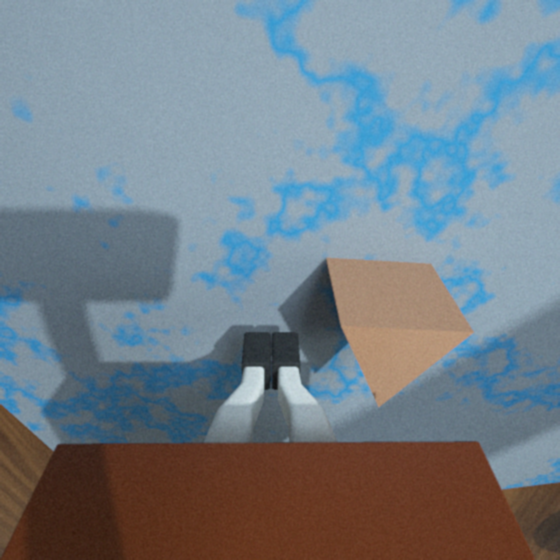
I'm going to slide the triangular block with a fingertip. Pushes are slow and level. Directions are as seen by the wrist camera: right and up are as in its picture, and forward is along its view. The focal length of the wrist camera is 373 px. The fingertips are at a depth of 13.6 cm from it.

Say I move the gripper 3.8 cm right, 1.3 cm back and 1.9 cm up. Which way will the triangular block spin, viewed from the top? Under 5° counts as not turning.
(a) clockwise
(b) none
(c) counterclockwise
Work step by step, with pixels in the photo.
The push goes from (271, 344) to (386, 294).
In the photo, it goes mostly right.
The center of mass is at (383, 318). Projected to the push's height, it's at (379, 310).
The push's line passes above the center of mass.
Pushing right, above the center of mass, turns it clockwise.
Answer: a
